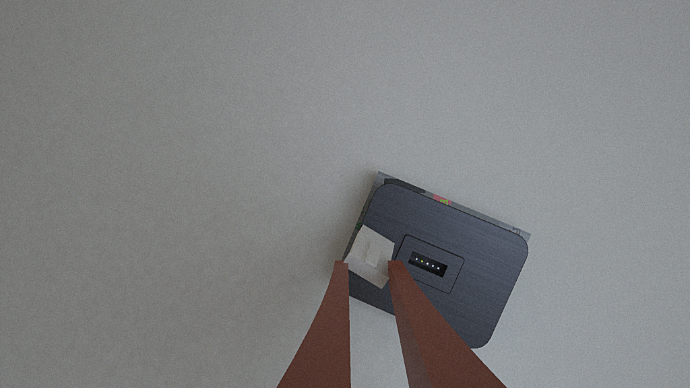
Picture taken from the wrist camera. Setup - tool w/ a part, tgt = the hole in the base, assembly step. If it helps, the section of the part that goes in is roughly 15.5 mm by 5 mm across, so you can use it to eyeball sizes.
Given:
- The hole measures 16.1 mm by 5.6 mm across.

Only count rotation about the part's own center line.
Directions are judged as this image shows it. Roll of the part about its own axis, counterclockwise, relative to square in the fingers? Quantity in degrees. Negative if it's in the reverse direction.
-29
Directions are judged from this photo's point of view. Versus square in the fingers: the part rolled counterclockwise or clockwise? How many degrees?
Clockwise, 29°
